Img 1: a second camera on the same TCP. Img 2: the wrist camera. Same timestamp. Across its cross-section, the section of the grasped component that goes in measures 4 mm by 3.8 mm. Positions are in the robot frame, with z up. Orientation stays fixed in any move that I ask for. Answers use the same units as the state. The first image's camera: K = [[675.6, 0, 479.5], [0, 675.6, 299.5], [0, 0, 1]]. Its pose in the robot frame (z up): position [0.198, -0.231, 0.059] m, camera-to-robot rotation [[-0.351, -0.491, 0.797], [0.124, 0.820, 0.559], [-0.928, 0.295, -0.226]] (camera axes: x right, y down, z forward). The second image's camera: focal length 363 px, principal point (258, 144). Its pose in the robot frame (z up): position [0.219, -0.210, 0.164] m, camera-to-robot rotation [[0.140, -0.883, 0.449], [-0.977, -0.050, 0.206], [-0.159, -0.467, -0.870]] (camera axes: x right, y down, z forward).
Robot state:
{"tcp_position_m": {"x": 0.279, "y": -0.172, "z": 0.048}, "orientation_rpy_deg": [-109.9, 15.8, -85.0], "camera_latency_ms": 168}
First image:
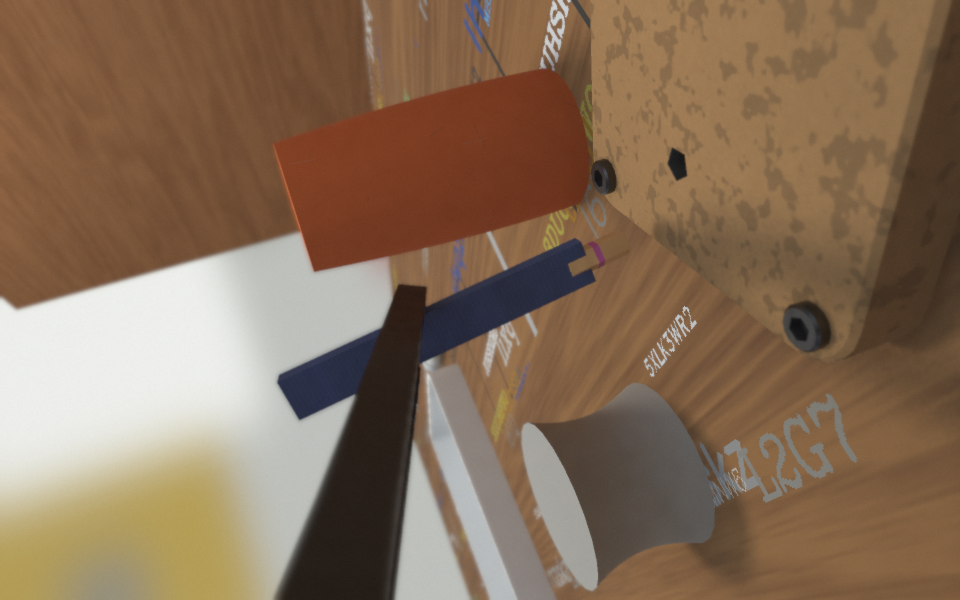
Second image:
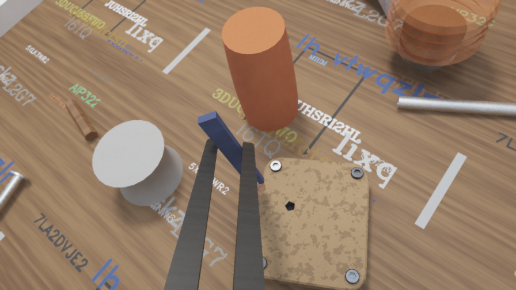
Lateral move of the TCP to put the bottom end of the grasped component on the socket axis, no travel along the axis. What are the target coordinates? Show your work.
Now at {"x": 0.279, "y": -0.172, "z": 0.048}
Move by {"x": -0.005, "y": -0.013, "z": 0.000}
x: 0.279 - 0.005 = 0.274
y: -0.172 - 0.013 = -0.185
z: 0.048 + 0.000 = 0.048
So: {"x": 0.274, "y": -0.185, "z": 0.048}

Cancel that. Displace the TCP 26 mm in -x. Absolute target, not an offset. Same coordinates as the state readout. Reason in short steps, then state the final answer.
Now at {"x": 0.279, "y": -0.172, "z": 0.048}
Move by {"x": -0.026, "y": 0.000, "z": 0.000}
x: 0.279 - 0.026 = 0.253
y: -0.172 + 0.000 = -0.172
z: 0.048 + 0.000 = 0.048
So: {"x": 0.253, "y": -0.172, "z": 0.048}
